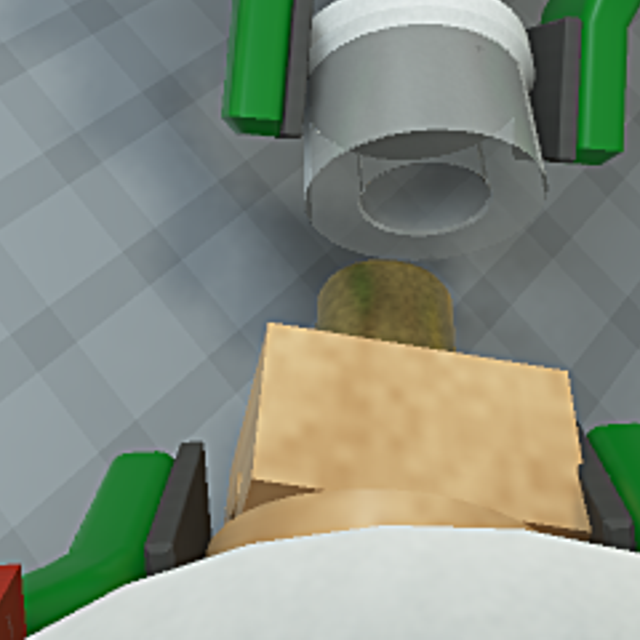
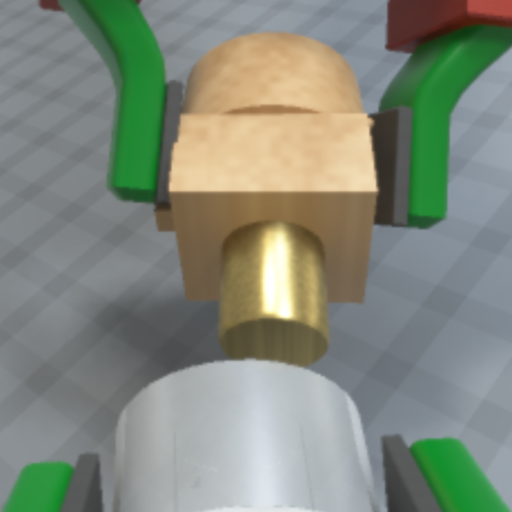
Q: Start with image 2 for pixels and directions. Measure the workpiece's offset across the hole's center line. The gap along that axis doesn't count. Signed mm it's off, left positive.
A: -6 mm
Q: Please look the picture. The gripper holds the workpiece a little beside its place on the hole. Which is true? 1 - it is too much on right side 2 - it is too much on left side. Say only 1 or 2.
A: 1
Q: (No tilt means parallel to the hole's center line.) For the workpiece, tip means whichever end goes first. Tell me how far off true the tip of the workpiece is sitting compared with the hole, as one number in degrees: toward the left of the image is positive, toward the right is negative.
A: 6°
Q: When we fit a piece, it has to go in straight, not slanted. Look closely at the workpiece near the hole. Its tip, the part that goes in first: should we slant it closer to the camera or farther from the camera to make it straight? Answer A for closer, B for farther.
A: A
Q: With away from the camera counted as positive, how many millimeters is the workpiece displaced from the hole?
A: 1 mm
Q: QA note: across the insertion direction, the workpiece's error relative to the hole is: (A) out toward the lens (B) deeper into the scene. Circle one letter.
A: B
